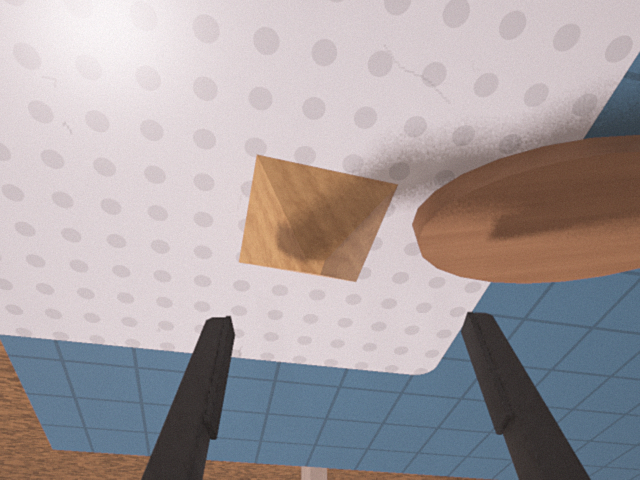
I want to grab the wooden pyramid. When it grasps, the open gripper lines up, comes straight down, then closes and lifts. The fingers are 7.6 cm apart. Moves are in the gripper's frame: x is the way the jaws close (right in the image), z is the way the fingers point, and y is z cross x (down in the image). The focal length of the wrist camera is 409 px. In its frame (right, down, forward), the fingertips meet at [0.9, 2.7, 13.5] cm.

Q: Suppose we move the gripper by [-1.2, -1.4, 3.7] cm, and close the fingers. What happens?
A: It slips out as the fingers close.

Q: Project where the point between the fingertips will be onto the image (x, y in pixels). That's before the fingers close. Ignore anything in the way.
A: [312, 222]

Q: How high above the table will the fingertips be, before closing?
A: 1.6 cm
